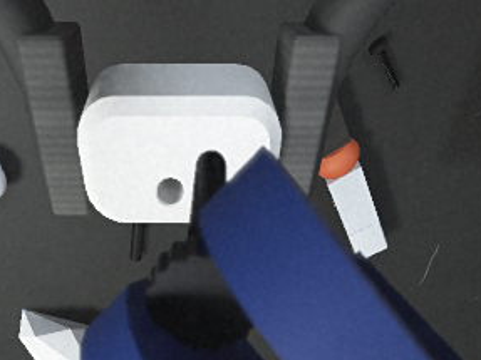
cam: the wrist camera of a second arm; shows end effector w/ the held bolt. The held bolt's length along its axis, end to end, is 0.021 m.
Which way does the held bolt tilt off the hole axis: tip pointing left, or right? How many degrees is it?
4° right

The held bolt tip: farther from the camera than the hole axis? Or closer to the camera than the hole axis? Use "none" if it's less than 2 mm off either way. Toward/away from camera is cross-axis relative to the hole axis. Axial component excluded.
closer

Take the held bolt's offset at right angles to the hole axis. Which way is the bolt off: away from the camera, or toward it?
toward

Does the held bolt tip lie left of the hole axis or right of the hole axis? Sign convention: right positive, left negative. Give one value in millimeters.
4.9

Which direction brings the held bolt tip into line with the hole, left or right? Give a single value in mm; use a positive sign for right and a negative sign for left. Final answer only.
-4.9

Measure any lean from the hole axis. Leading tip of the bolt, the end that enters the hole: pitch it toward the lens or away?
Toward the lens

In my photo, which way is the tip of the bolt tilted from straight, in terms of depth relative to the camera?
Away from the camera

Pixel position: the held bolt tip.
[211, 166]

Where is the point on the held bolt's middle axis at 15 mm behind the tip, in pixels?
[206, 251]

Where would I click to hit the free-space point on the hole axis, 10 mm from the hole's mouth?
[169, 225]

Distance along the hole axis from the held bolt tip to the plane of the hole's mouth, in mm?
29.5 mm

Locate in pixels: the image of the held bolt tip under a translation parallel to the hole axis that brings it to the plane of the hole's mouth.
[201, 62]

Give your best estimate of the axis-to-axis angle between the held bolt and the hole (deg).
5
